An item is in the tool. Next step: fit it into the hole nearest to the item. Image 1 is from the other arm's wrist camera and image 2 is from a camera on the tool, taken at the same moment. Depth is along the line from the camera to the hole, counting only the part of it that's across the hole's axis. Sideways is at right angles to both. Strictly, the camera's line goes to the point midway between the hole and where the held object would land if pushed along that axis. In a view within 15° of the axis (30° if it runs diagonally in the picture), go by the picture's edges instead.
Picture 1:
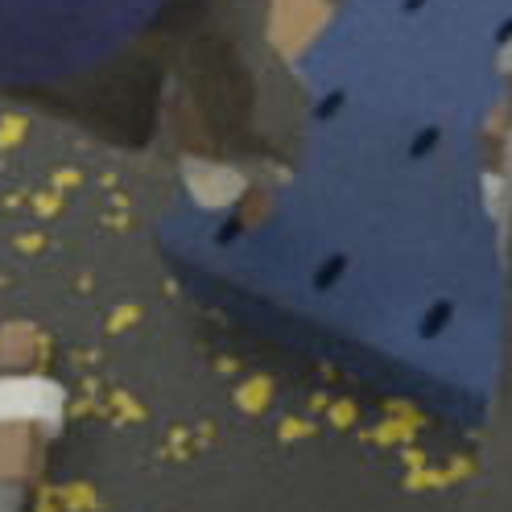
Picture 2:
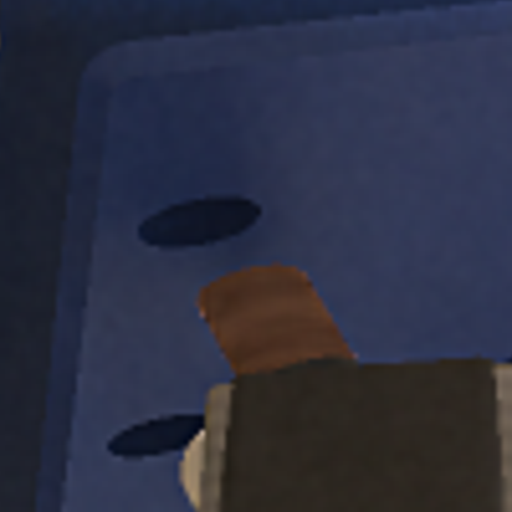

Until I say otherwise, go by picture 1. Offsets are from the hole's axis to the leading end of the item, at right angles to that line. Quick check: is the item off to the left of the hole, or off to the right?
It's off to the right.
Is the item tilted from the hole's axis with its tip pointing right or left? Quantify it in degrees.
right, 2°
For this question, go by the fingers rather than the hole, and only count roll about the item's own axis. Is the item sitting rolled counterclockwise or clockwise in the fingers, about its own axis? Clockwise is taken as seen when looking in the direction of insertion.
clockwise
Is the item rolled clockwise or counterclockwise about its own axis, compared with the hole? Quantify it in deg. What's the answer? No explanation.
counterclockwise, 3°
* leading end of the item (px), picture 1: x=258, y=214
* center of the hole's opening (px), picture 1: x=232, y=227
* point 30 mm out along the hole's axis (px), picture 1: x=199, y=137
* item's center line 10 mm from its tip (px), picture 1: x=246, y=184
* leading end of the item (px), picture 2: x=250, y=286
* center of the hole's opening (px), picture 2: x=200, y=222
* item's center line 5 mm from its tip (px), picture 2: x=273, y=326
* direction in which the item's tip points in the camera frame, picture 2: [-0.41, -0.72, 0.56]
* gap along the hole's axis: 2.9 mm
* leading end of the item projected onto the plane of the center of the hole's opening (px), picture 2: x=237, y=262
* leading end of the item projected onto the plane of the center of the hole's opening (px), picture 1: x=261, y=222
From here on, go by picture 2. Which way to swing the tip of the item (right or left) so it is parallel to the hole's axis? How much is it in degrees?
right, 2°
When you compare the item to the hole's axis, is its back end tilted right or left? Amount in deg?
right, 2°
